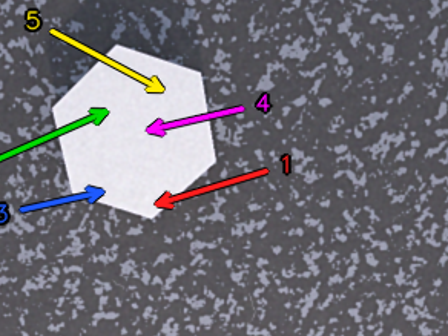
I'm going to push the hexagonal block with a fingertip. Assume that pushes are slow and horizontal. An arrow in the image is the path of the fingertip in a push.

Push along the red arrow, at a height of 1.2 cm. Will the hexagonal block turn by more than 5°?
Yes
